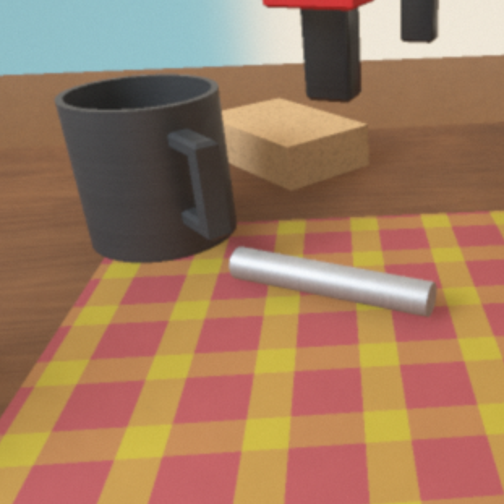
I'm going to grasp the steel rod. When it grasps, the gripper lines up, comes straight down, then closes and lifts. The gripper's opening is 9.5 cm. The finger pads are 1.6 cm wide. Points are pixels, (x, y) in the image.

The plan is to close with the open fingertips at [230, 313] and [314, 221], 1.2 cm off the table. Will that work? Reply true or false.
false
